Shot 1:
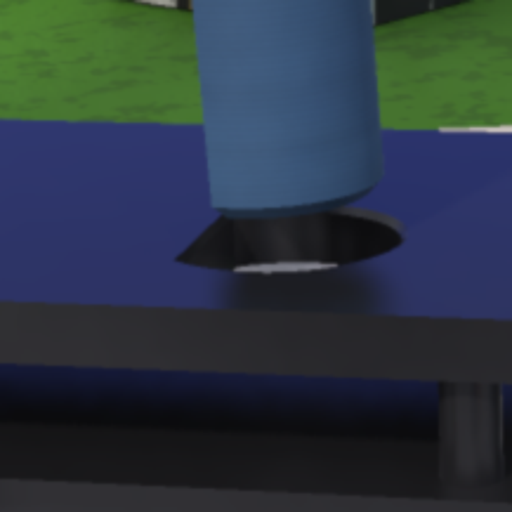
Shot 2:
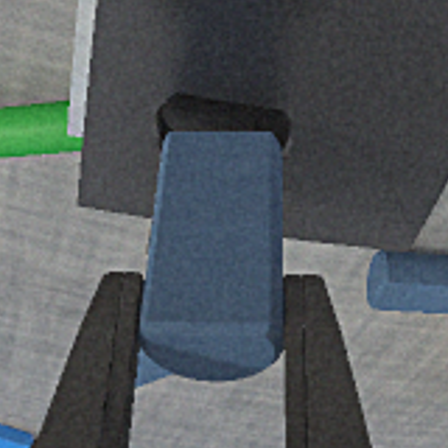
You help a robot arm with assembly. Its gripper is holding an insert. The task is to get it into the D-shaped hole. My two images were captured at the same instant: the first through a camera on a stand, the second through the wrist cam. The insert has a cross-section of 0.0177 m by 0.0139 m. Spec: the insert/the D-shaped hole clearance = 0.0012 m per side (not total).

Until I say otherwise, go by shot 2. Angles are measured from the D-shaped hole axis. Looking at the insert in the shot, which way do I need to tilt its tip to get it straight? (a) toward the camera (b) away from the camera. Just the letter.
a
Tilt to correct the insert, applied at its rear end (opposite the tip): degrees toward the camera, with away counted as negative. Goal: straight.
-2°
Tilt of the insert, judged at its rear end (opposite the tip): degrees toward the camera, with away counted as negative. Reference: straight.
2°
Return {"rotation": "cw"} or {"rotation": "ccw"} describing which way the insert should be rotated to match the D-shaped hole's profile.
{"rotation": "cw"}
